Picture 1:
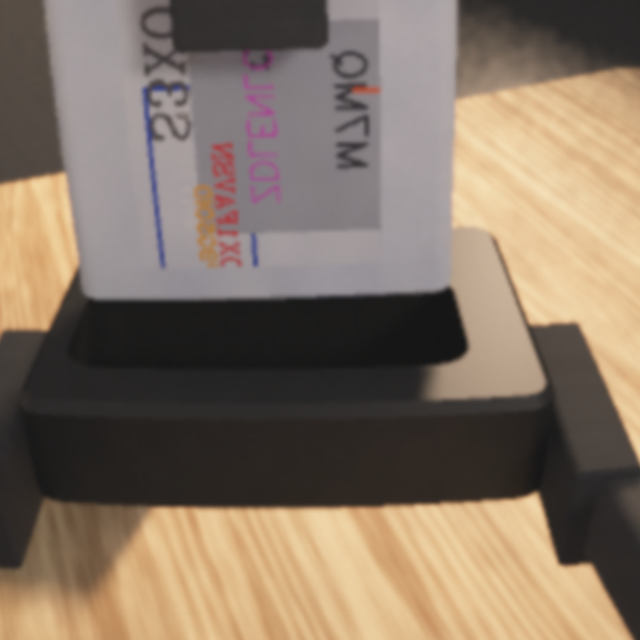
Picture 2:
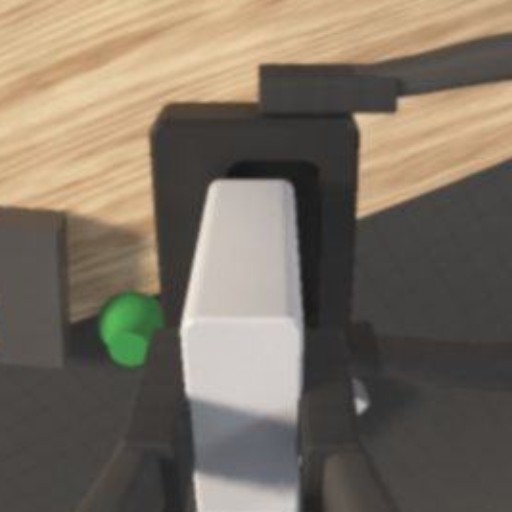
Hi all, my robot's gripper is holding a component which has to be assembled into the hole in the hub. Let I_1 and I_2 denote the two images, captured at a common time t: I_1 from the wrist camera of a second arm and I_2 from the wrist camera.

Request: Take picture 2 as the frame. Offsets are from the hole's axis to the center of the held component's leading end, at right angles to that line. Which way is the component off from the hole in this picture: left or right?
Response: left
